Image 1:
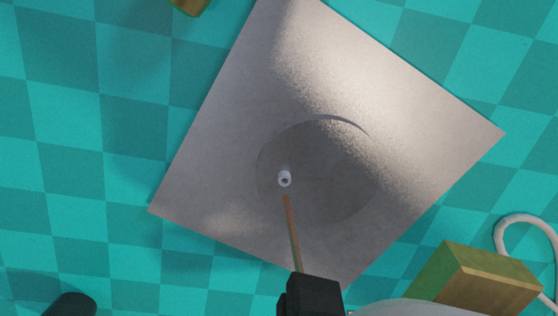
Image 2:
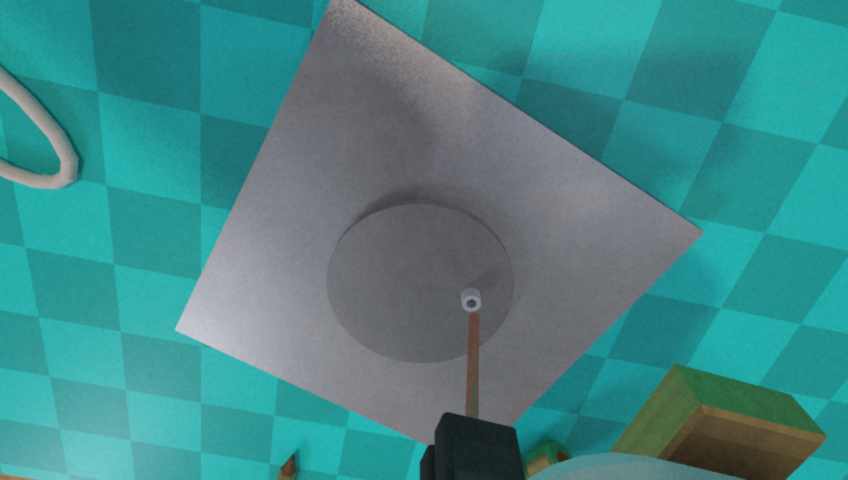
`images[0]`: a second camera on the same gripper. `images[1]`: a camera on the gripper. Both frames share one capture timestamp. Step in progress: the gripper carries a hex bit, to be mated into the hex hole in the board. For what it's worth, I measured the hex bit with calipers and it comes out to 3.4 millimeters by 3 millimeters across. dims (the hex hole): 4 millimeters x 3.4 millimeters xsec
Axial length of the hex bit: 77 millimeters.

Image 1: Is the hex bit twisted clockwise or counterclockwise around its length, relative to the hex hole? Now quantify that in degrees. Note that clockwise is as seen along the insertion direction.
Can't tell exactly from this view: somewhere between 5° clockwise and 25° counterclockwise. A closer look or another angle would help.
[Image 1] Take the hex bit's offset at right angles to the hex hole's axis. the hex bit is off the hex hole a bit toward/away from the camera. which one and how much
away, 2 mm
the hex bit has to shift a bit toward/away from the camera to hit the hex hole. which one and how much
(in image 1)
toward, 2 mm
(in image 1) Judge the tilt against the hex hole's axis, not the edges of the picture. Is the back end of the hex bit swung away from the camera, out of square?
Yes
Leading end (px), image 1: (285, 196)
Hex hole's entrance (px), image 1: (284, 181)
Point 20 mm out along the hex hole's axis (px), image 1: (286, 204)
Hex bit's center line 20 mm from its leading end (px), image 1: (290, 224)
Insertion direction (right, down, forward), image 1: [-0.03, -0.49, 0.87]
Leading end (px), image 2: (474, 316)
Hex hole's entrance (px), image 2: (471, 303)
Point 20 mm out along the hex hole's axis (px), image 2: (474, 340)
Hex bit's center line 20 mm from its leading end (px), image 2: (473, 354)
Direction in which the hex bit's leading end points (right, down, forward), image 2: [0.10, -0.42, 0.90]
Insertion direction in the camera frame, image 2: [0.03, -0.46, 0.89]
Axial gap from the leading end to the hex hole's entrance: 10 mm
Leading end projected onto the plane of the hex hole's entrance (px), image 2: (472, 298)
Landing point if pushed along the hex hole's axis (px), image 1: (284, 184)
